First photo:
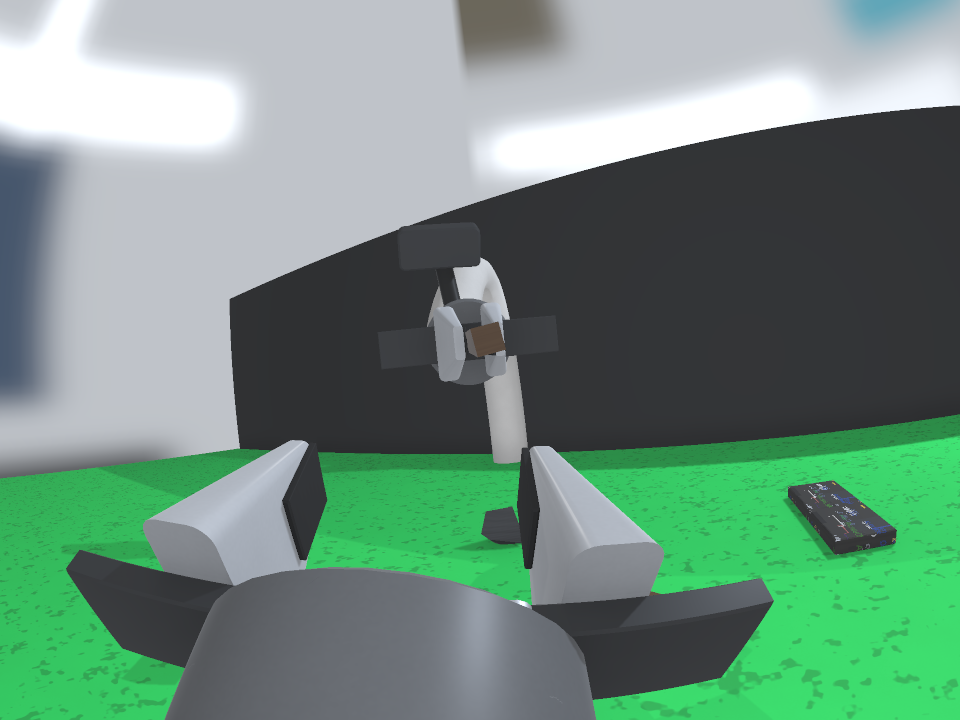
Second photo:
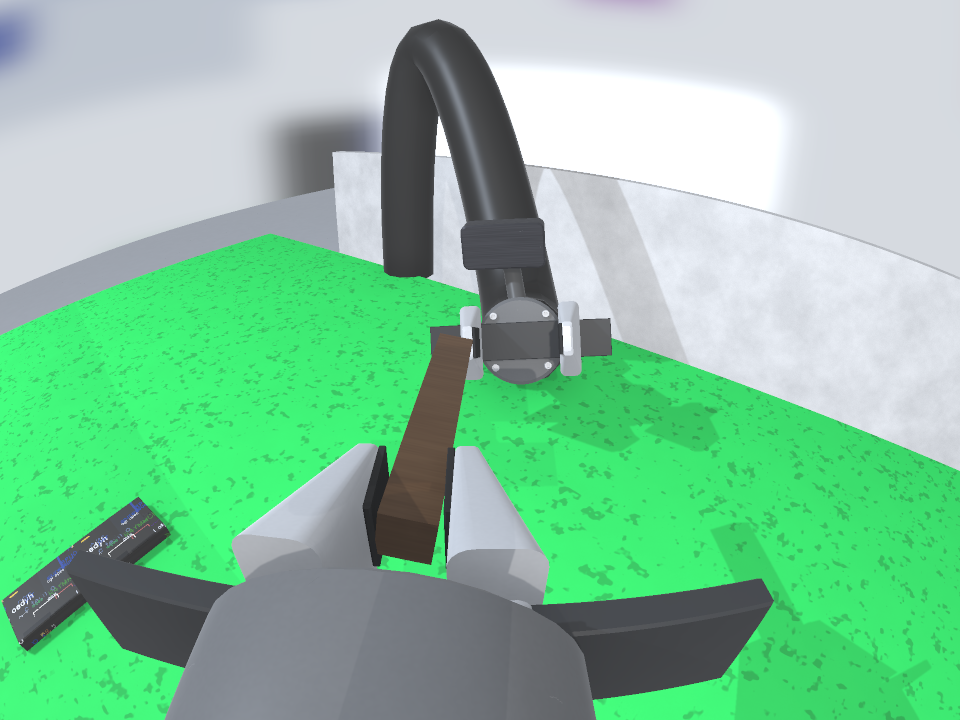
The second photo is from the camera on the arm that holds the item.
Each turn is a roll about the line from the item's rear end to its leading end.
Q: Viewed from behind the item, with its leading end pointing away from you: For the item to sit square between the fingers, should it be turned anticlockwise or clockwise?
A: anticlockwise
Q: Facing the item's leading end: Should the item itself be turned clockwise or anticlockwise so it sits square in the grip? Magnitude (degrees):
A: clockwise, 9.5°
